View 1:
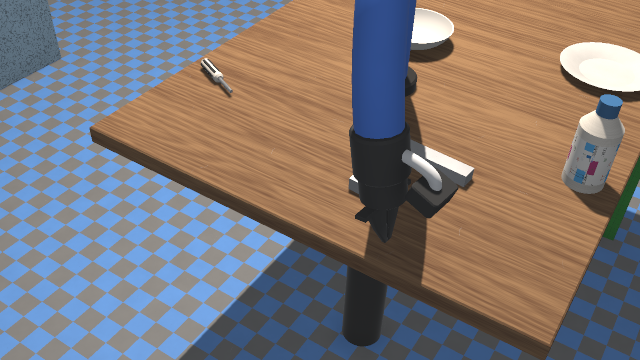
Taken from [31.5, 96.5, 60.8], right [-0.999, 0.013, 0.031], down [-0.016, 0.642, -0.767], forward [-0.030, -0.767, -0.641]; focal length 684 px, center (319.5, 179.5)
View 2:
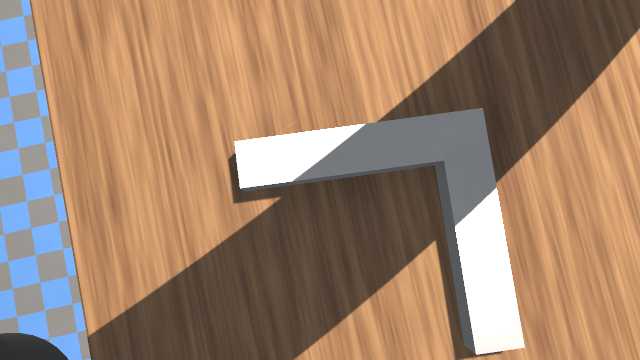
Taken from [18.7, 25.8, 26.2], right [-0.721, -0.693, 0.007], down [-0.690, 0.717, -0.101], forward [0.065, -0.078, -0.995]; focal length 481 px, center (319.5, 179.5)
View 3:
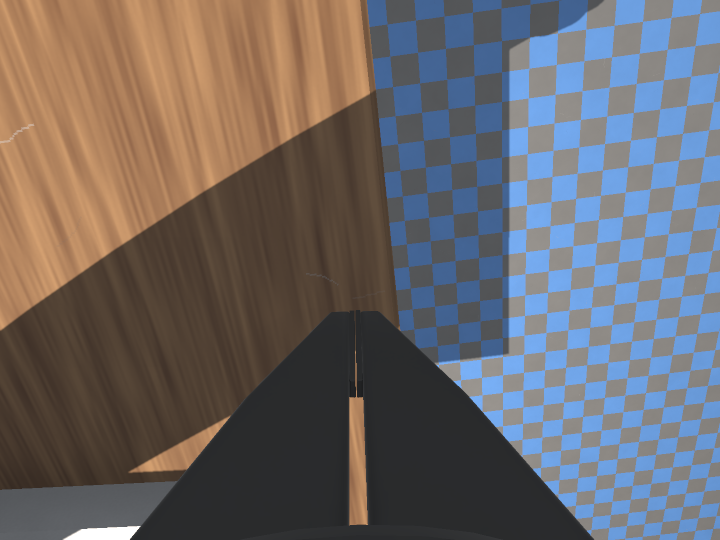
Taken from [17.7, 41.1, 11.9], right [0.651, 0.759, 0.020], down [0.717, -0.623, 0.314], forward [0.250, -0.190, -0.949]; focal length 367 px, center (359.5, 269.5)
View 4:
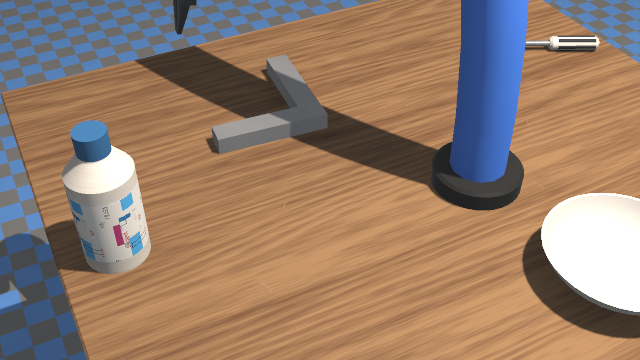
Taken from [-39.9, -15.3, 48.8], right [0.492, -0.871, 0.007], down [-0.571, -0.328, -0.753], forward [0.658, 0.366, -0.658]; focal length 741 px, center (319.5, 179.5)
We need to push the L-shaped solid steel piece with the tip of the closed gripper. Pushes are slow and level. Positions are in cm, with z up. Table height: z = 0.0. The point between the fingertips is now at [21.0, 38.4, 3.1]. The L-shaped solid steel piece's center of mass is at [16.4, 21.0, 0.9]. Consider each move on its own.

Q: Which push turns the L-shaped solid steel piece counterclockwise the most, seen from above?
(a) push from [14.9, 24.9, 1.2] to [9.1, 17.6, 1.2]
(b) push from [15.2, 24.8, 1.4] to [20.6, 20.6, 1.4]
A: (a)

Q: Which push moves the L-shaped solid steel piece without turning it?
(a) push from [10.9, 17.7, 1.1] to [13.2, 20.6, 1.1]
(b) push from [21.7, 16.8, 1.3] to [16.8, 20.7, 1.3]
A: (b)

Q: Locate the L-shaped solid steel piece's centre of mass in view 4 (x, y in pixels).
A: [280, 107]

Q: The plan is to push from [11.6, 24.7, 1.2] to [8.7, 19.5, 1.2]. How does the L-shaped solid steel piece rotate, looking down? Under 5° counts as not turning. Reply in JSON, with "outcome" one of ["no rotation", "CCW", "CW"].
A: {"outcome": "CCW"}

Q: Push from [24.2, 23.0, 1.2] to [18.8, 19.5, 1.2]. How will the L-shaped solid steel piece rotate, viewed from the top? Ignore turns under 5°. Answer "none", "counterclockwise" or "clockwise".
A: none

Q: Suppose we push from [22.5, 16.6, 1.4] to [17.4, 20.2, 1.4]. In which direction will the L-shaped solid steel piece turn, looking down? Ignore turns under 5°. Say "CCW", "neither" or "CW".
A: neither

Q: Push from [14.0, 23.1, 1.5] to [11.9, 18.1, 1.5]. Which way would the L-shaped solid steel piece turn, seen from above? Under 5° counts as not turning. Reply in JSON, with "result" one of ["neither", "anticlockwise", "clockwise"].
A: {"result": "anticlockwise"}

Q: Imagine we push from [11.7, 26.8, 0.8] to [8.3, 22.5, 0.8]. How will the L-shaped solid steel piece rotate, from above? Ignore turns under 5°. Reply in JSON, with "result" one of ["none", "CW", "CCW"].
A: {"result": "CCW"}

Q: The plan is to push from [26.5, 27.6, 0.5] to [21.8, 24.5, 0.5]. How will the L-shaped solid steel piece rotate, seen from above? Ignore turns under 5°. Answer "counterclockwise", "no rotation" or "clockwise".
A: no rotation

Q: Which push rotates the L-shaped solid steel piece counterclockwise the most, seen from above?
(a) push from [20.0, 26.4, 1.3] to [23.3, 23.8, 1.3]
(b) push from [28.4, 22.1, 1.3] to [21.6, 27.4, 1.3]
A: (b)

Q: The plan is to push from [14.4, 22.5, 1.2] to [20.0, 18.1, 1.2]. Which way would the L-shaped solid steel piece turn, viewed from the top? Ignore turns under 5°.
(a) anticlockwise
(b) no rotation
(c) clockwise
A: b
